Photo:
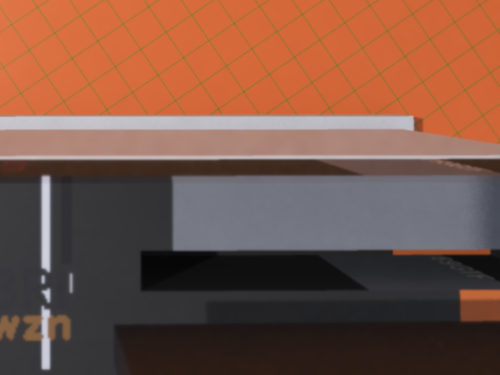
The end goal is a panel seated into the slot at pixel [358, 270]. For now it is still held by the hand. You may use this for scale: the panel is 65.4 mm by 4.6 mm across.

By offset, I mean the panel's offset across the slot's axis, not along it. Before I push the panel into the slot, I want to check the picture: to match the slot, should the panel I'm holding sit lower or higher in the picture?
higher
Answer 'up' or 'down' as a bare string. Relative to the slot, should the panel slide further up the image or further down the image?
up
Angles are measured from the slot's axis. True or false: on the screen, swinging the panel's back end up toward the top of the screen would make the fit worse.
True
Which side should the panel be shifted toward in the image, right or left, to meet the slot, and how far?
Right, 6.5 mm
